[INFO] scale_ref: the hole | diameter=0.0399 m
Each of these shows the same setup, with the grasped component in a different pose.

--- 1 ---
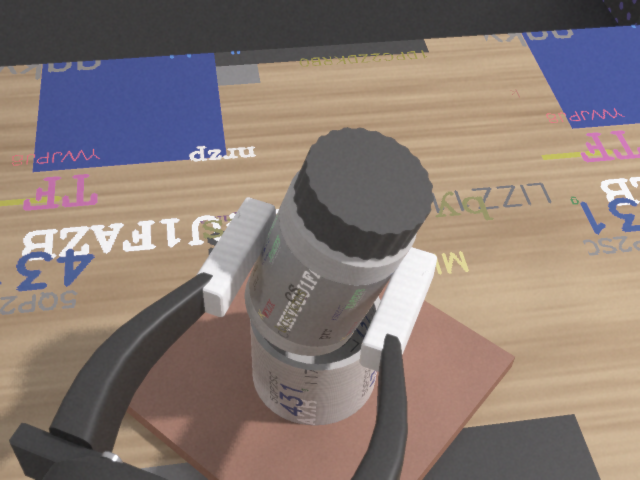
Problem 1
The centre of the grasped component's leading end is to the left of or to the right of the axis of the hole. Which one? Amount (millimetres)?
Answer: Left, 6 mm
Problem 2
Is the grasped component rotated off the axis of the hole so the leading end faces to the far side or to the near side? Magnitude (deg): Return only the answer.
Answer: Far side, 5.2°
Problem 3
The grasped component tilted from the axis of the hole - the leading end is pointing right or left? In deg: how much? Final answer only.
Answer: Left, 15.6°
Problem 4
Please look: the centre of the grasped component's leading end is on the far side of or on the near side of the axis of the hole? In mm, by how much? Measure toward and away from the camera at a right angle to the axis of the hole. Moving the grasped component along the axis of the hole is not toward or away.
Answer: Near side, 2 mm
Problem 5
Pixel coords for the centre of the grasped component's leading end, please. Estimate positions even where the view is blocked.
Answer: x=300, y=306
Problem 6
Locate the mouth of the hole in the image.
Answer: x=317, y=313
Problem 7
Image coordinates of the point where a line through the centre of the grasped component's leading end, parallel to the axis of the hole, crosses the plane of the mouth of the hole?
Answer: x=300, y=317
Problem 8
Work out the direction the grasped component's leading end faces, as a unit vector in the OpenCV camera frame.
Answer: [-0.30, 0.57, 0.77]

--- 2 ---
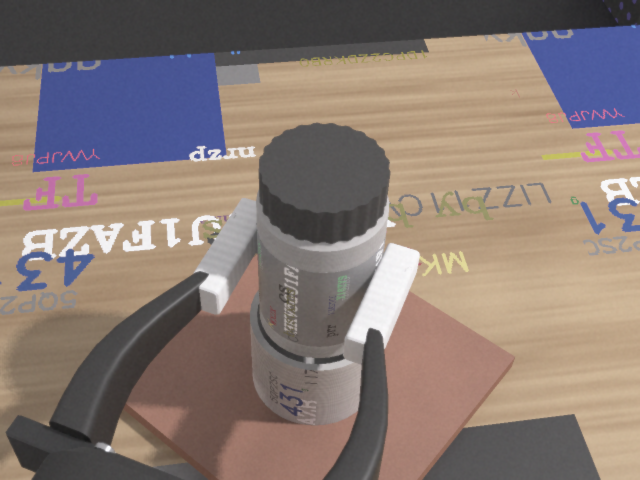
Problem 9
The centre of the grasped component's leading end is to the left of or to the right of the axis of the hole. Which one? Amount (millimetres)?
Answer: 0 mm
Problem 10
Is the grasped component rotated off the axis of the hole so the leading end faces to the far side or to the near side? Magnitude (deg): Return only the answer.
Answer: 0.0°
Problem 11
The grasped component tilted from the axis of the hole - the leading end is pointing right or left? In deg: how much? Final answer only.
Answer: 0.0°
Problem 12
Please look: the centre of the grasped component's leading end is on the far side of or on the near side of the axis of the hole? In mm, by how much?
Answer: 0 mm
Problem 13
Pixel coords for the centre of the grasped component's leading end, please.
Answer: x=317, y=313
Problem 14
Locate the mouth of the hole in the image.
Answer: x=317, y=313
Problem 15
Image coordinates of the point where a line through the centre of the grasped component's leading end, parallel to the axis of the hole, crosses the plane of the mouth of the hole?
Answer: x=317, y=313
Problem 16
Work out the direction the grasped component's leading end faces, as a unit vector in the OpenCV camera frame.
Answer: [-0.03, 0.67, 0.74]

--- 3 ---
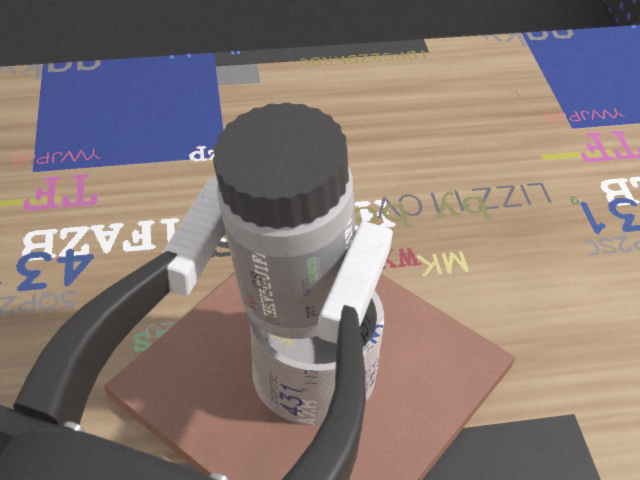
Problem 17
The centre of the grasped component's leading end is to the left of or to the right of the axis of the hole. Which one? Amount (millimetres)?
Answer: Left, 6 mm
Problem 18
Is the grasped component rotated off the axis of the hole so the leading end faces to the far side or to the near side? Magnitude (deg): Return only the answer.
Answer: Far side, 3.3°
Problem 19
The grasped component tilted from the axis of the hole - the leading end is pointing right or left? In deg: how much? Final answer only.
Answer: Right, 5.5°
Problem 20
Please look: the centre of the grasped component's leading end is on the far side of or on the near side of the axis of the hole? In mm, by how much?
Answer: Far side, 3 mm
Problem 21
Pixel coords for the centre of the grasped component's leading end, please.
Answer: x=300, y=292
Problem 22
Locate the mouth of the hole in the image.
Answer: x=317, y=313
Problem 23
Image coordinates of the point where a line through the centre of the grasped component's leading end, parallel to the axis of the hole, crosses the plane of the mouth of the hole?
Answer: x=299, y=306
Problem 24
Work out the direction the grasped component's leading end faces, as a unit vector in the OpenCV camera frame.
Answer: [0.06, 0.63, 0.78]
